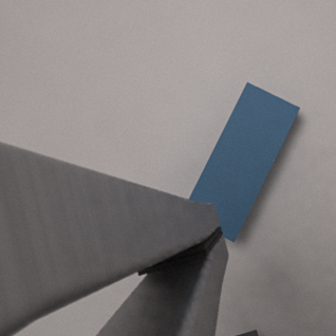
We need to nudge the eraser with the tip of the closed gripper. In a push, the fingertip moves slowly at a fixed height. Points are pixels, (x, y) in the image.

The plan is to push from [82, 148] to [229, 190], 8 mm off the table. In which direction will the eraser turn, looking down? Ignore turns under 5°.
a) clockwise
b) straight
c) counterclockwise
c
